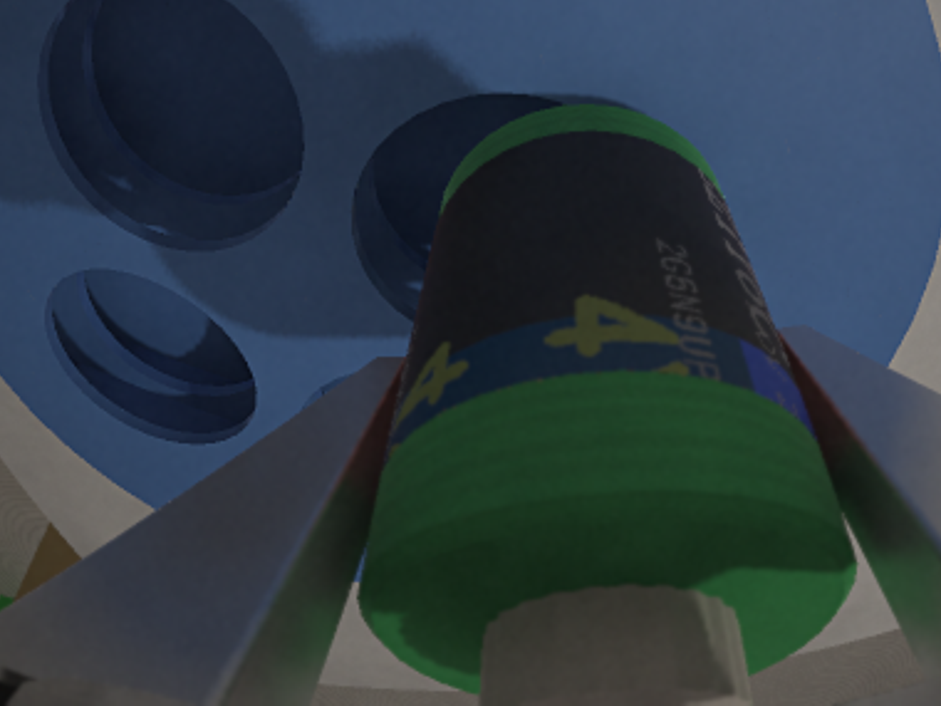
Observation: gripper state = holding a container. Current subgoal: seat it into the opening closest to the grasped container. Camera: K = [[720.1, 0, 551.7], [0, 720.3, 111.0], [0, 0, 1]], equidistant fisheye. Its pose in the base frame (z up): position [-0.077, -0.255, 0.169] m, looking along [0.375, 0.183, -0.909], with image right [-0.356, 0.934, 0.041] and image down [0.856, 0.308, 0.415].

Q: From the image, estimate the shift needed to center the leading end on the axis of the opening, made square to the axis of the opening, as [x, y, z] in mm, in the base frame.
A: [8.3, -14.4, 0.0]
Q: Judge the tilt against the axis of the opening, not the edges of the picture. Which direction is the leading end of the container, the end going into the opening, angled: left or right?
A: right
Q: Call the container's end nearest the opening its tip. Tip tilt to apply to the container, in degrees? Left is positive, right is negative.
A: +2°
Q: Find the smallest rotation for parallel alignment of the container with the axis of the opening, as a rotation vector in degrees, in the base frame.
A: [-2, -1, 0]
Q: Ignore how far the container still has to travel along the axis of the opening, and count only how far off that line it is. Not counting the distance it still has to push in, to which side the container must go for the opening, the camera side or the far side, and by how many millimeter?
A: To the far side, 2.0 mm.
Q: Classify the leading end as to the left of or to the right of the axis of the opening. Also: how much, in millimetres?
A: Right, 16.5 mm
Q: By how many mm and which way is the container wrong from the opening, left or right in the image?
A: 16.5 mm right
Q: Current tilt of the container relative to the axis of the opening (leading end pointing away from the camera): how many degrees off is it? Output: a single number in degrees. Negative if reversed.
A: 0
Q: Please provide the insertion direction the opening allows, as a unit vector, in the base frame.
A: [0.00, 0.00, -1.00]
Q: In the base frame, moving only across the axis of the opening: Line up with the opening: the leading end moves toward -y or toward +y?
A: -y
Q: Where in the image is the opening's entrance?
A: [504, 236]
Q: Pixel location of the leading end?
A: [582, 230]
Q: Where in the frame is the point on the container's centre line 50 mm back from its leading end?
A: [595, 412]
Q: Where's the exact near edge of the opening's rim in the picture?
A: [492, 93]
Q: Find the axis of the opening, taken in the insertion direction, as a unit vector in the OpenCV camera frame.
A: [-0.04, -0.42, 0.91]
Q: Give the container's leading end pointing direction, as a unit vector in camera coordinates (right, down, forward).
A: [-0.01, -0.41, 0.91]
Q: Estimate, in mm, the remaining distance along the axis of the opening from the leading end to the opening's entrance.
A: 2.5 mm
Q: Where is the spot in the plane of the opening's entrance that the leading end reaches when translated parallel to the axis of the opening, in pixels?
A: [581, 224]
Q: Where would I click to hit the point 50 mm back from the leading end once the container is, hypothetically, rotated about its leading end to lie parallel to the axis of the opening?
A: [607, 411]
